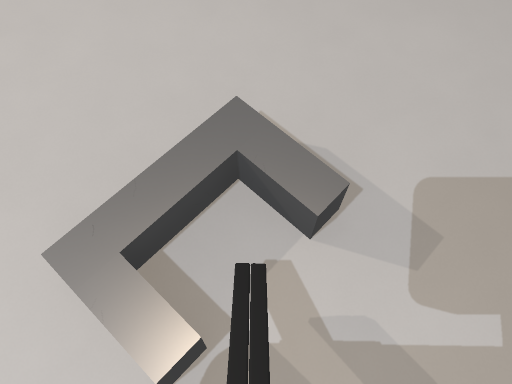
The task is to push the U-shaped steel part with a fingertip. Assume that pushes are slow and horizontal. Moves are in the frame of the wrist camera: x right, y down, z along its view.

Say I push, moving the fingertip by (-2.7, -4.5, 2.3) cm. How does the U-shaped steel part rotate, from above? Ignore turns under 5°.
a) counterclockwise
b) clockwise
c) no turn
a

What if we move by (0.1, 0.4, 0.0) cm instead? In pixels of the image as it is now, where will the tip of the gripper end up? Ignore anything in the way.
(254, 285)

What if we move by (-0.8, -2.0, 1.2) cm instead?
(228, 208)

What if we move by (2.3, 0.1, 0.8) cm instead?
(320, 272)
